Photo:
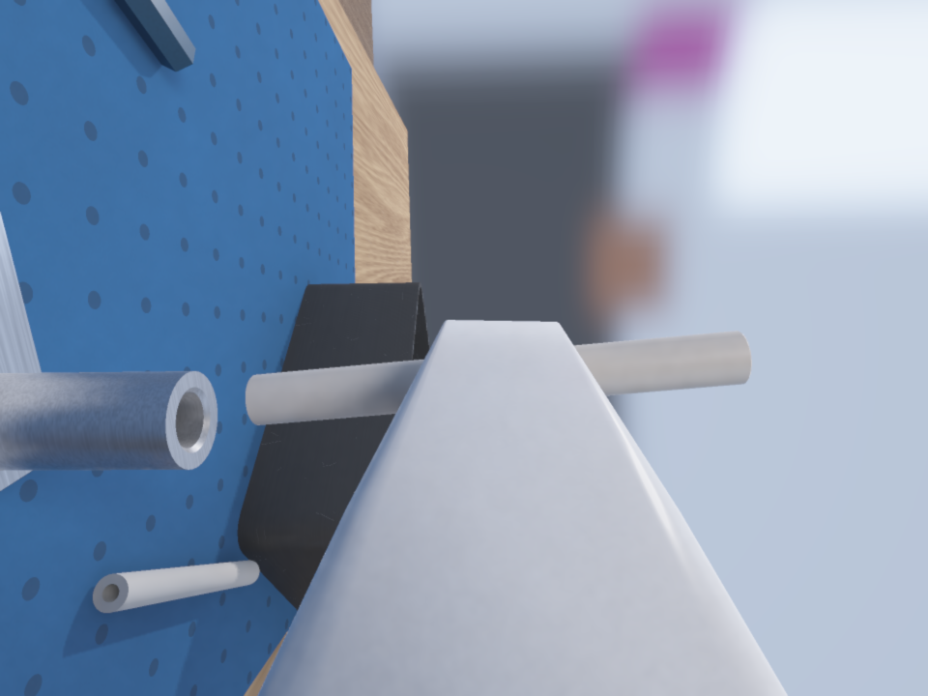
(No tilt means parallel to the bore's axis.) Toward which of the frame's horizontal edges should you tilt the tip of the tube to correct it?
Toward the top edge
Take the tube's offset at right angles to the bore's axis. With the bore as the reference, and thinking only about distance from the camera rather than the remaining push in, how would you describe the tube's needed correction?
Further from the camera
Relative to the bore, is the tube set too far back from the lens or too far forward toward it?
Too far forward toward the lens, 2.3 mm.
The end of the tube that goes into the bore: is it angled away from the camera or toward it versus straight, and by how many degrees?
Away from the camera, 2.9°
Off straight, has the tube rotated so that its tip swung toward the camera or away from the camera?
Away from the camera
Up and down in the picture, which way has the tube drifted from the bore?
Up
